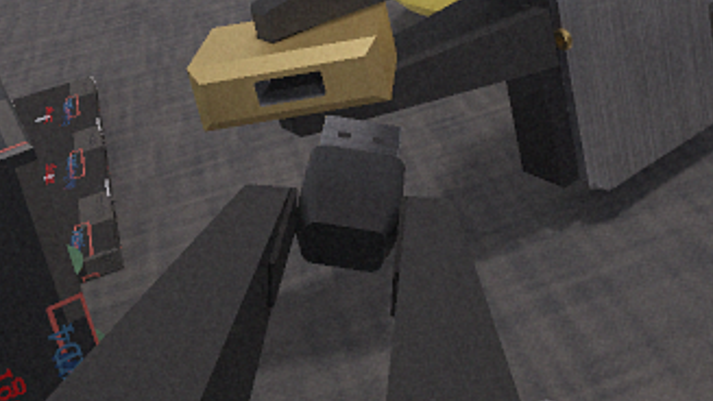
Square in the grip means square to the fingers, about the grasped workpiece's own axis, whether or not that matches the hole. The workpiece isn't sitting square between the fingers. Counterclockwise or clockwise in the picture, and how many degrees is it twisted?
Clockwise, 6°
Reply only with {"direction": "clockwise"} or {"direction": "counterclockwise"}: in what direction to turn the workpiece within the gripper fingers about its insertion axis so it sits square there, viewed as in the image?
{"direction": "counterclockwise"}
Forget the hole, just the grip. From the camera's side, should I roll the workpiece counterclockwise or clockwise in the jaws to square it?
counterclockwise
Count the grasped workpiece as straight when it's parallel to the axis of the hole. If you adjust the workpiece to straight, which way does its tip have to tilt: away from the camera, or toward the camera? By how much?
Away from the camera, 2 degrees
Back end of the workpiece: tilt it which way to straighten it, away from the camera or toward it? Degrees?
Toward the camera, 2°
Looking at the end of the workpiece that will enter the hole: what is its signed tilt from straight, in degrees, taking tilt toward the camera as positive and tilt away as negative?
2°
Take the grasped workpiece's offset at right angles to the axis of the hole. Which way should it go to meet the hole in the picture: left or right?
Left
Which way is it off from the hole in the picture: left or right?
Right
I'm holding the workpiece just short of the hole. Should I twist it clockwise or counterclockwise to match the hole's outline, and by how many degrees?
Counterclockwise, 21 degrees.
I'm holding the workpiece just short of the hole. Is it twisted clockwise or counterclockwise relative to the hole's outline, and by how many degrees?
Clockwise, 21 degrees.
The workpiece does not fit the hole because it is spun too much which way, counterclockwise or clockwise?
clockwise
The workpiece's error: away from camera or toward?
Toward the camera.
